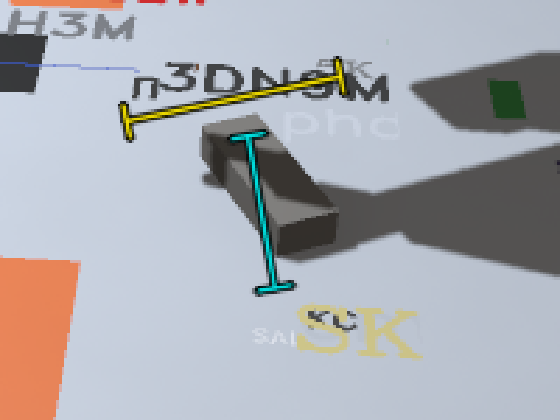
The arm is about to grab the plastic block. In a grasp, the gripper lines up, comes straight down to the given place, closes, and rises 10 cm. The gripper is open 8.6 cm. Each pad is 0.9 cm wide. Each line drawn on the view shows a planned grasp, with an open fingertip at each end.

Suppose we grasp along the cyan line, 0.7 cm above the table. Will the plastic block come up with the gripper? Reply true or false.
false
